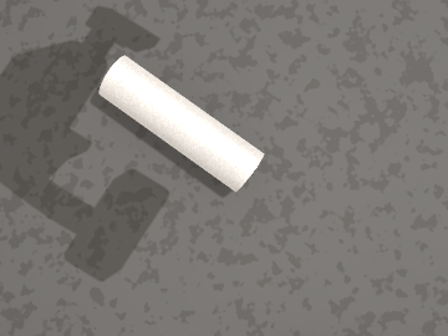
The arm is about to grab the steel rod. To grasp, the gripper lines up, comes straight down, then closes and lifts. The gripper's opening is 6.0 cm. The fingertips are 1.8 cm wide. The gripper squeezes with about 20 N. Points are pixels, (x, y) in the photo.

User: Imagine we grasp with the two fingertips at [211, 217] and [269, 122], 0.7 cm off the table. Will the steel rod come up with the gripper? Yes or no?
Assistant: Yes
